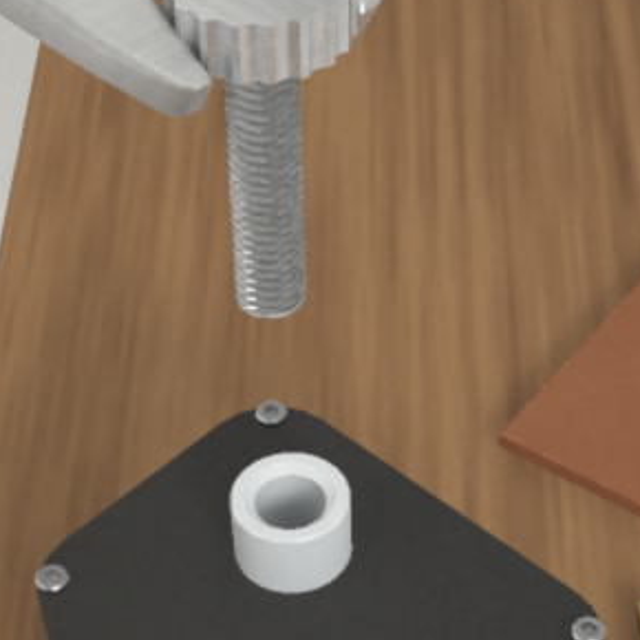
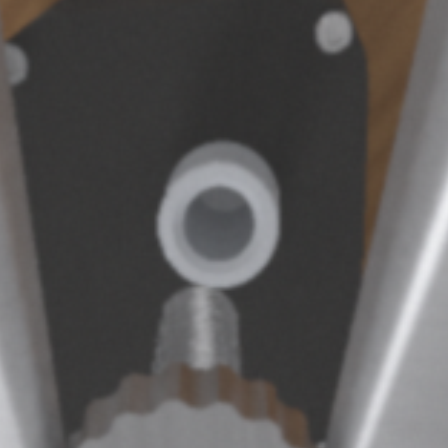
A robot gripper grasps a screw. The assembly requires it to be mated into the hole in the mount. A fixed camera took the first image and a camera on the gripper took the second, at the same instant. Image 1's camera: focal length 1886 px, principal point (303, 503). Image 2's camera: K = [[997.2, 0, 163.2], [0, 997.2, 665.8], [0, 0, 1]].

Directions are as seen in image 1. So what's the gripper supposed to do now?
Swing the screw's rear end 3° toward the viewer, pivoting on its leading end. Shift the screw 0.09 cm to the right. Then slide it straight in.
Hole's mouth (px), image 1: (289, 495)
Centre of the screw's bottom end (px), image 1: (270, 298)
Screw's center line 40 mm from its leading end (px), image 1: (260, 51)
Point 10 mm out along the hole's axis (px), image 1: (287, 452)
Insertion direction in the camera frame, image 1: [0.04, 0.66, 0.75]
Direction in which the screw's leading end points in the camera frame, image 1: [0.02, 0.69, 0.72]
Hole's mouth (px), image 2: (218, 227)
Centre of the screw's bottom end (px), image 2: (198, 324)
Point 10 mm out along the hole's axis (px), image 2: (215, 247)
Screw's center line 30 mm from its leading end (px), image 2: (194, 427)
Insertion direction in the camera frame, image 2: [0.09, -0.64, 0.77]
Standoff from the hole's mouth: 4.21 cm
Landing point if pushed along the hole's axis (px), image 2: (214, 224)
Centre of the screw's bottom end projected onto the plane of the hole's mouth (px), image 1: (284, 496)
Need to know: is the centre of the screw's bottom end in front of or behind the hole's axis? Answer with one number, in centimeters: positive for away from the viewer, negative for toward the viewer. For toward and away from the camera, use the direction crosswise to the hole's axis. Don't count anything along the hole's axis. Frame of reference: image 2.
-0.04
